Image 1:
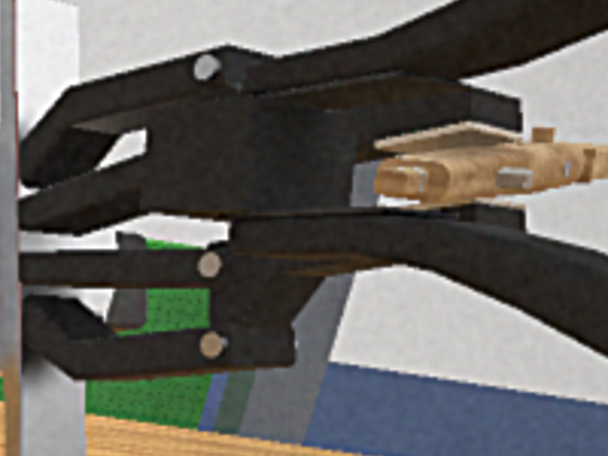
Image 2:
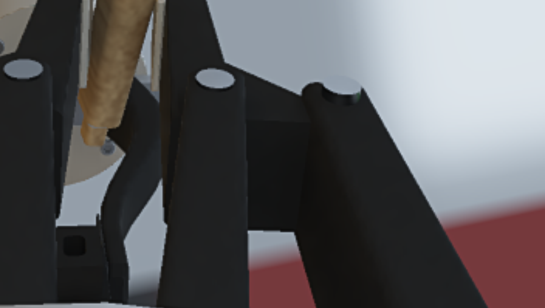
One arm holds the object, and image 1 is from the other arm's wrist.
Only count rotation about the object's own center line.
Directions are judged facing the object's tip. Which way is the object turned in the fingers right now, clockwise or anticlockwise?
clockwise
